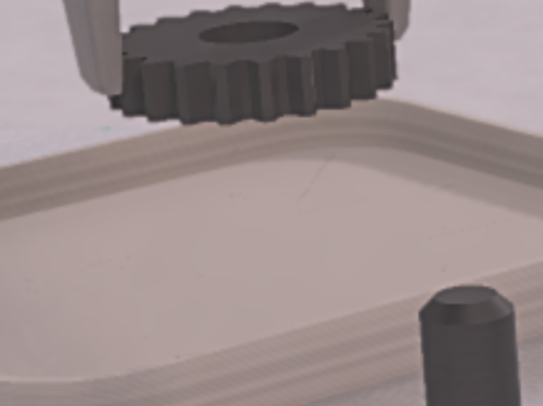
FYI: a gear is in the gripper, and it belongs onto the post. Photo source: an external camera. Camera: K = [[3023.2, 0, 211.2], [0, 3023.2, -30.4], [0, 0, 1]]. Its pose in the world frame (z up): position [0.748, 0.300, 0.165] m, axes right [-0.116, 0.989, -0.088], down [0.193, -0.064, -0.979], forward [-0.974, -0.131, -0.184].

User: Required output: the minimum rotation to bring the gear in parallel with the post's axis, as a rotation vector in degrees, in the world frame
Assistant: [0, 0, 0]
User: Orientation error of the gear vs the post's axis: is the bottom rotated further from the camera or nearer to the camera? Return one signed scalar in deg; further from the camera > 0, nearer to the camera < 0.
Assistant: 0
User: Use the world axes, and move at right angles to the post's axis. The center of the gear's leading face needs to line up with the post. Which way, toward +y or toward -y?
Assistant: +y
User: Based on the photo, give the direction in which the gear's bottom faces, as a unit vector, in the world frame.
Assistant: [0.00, 0.00, -1.00]
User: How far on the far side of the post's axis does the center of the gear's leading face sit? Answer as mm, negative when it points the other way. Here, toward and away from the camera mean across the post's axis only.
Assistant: -7.9
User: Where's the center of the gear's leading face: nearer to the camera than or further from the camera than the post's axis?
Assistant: nearer
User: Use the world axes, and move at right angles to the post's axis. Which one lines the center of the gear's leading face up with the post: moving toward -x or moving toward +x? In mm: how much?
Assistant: 10.0 mm -x
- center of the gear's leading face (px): [252, 90]
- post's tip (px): [465, 294]
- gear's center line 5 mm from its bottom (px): [249, 49]
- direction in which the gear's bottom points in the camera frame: [0.09, 0.98, 0.18]
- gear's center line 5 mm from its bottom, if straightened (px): [249, 49]
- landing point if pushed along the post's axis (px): [273, 328]
